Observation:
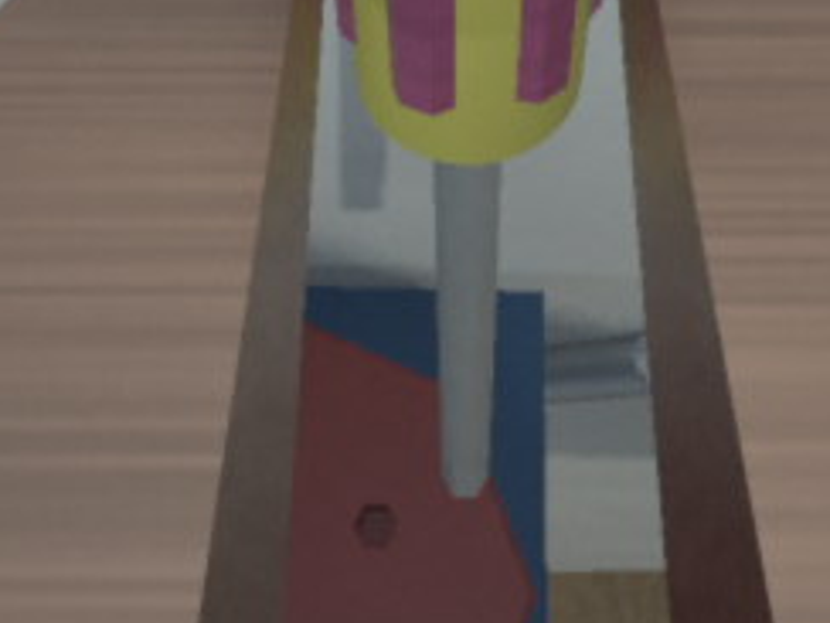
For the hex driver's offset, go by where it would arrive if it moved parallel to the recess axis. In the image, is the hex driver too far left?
No

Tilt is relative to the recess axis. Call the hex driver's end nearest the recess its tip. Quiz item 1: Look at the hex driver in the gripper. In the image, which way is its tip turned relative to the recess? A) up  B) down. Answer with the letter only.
B
